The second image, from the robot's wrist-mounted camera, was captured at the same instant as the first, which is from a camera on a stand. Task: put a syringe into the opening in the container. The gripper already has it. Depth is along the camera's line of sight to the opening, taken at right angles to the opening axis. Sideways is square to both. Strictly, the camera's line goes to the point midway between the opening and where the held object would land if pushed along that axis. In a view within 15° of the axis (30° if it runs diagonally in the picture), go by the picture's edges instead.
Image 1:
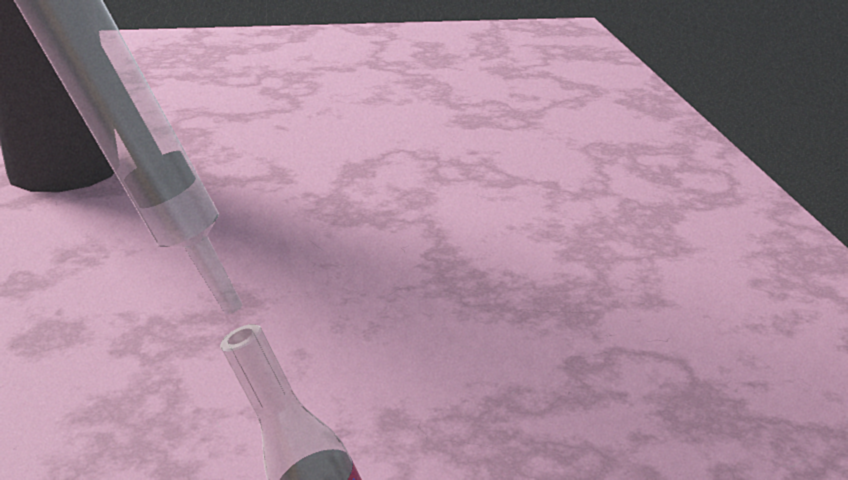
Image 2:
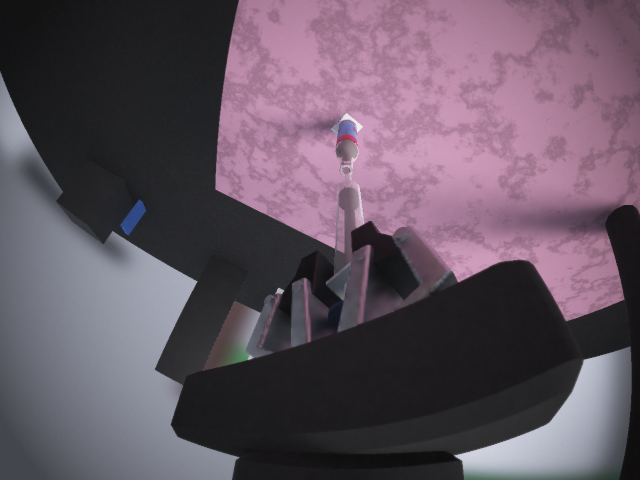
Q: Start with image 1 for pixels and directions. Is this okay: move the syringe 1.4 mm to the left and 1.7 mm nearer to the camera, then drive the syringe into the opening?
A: Yes. It's already straight, so go ahead.
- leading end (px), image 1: (233,308)
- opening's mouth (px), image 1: (240,336)
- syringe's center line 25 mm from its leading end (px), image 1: (177,209)
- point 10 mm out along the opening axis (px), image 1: (220,297)
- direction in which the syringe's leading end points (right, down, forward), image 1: [0.38, 0.84, 0.39]
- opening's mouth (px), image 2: (346,170)
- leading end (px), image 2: (347,176)
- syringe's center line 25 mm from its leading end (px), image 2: (348,193)
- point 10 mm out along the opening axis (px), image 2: (345,176)
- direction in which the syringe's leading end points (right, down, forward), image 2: [0.07, -0.61, 0.79]
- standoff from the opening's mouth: 5.7 mm
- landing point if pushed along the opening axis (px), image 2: (348,172)
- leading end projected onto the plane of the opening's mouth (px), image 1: (244,330)
